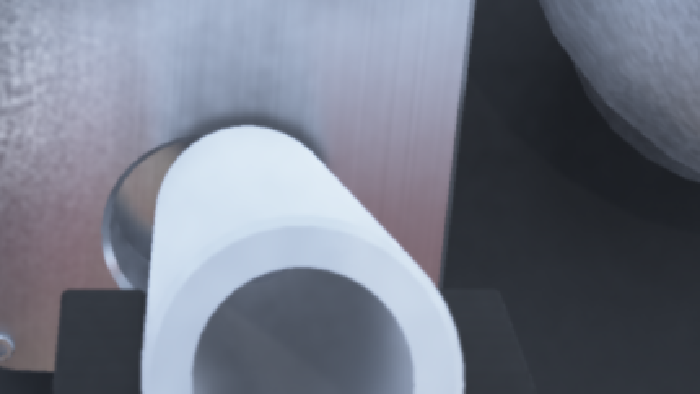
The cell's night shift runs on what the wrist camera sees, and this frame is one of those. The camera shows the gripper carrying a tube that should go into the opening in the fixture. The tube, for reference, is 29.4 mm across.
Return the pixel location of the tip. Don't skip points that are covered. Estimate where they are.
(247, 219)
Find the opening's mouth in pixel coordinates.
(207, 233)
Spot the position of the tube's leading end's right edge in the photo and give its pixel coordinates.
(339, 210)
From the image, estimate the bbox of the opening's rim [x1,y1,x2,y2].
[109, 142, 304, 321]
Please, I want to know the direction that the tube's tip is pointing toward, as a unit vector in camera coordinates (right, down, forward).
[0.02, 0.05, 1.00]
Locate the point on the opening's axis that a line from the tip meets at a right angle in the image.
(208, 253)
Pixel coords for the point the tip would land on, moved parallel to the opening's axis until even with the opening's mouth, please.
(245, 199)
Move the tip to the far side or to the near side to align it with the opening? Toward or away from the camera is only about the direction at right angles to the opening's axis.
far side
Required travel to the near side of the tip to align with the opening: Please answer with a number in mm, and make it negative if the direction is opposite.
-5.3
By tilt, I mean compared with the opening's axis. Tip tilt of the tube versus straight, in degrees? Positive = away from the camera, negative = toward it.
+18°
